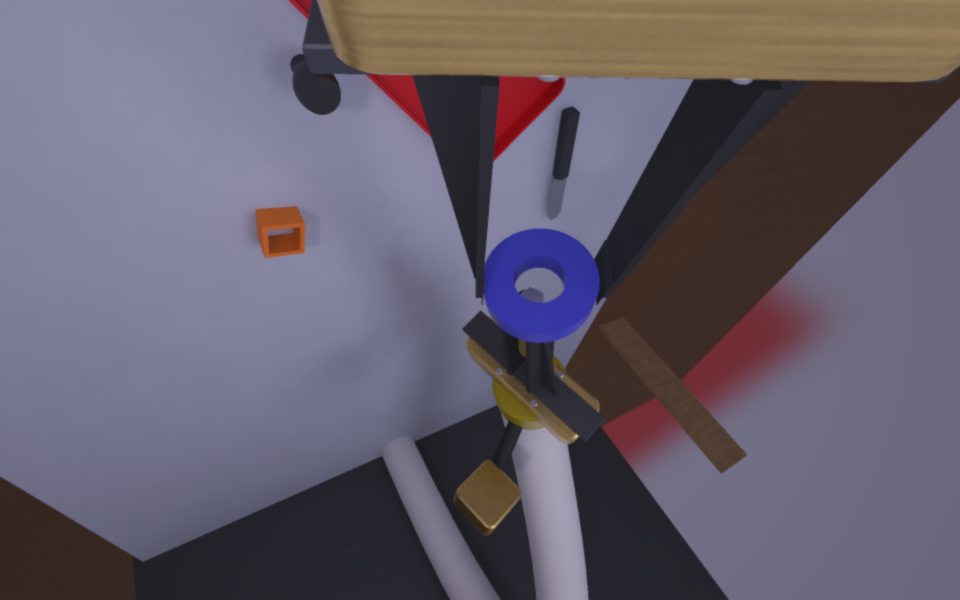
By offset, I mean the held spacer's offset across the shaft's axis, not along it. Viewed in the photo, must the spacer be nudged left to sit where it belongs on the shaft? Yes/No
Yes
